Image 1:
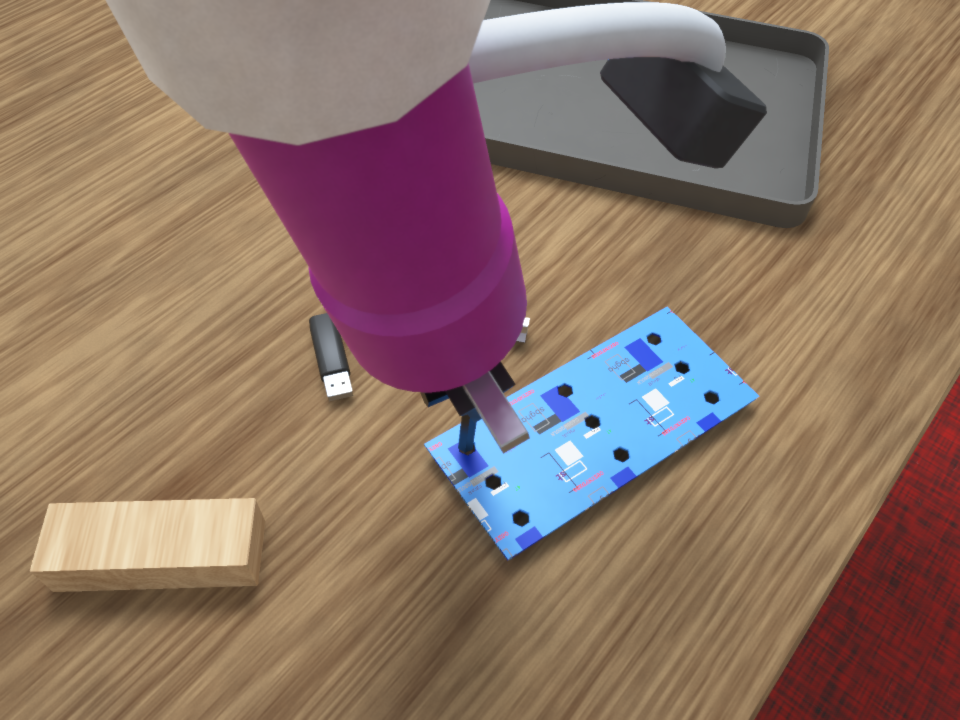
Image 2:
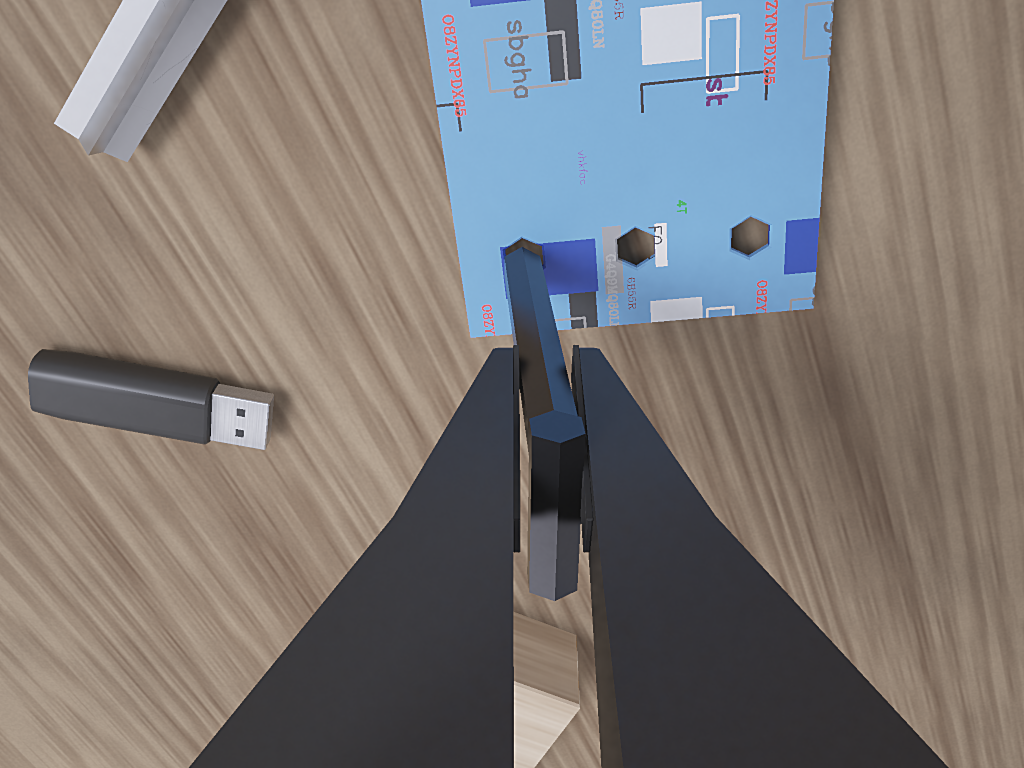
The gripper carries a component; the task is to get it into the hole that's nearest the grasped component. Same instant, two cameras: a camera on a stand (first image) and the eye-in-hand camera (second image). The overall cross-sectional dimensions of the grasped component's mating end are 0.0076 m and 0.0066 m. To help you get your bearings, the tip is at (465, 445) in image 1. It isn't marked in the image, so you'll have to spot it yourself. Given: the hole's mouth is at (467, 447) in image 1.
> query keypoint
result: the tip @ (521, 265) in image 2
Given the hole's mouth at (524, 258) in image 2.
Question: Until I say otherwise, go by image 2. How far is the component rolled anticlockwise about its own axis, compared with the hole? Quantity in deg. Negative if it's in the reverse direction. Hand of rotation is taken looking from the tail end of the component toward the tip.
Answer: -6.3
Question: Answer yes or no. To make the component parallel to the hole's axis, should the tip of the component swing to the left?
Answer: no
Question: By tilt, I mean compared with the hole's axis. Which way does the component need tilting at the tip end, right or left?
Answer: Right
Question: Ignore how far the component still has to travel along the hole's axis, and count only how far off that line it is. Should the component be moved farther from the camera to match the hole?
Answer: No
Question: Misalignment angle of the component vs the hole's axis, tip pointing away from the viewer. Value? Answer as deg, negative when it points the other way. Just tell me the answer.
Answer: 0.5
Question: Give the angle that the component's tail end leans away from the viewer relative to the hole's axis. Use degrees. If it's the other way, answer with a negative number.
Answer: -0.5
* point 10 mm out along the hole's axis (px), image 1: (467, 436)
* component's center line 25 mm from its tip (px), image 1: (468, 420)
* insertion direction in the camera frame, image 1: [-0.03, 0.58, 0.81]
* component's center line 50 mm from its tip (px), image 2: (547, 403)
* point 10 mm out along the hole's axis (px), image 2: (523, 280)
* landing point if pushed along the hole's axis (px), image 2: (522, 262)
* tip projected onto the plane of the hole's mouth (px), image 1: (465, 447)
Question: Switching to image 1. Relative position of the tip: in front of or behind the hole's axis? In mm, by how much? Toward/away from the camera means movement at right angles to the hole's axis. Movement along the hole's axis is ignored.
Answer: 0.0 mm
